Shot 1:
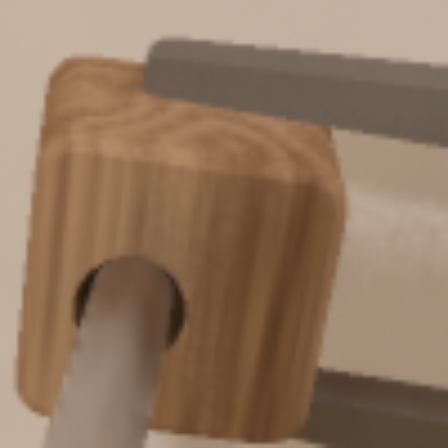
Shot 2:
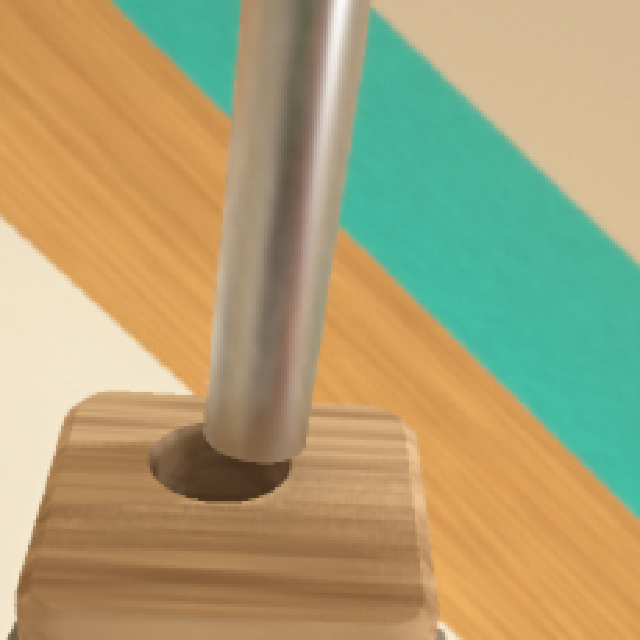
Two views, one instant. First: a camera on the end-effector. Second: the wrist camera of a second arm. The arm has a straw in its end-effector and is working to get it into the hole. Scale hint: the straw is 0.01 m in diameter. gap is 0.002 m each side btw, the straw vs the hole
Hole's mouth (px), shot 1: (129, 311)
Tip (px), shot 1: (132, 295)
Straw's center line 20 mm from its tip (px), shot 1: (118, 350)
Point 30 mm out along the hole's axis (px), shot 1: (127, 417)
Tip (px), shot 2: (255, 436)
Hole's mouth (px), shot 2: (220, 460)
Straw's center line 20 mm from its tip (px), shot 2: (279, 233)
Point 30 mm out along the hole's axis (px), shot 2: (225, 153)
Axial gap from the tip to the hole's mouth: 3 mm
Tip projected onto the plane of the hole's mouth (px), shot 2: (254, 462)
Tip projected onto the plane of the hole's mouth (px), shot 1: (132, 285)
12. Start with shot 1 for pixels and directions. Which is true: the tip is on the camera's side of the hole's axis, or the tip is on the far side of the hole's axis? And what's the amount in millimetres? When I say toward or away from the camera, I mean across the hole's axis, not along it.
3 mm to the camera's side
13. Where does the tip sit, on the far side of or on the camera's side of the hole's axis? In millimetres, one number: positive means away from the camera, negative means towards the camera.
-3
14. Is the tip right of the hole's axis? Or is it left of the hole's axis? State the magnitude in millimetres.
0 mm
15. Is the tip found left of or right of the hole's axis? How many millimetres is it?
0 mm
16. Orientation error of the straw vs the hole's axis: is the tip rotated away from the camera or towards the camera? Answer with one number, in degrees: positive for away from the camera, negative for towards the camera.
4
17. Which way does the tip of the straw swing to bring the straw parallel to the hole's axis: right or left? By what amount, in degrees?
4° left
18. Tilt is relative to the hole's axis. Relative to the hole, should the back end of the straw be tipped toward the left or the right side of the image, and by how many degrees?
Toward the right side, 4 degrees
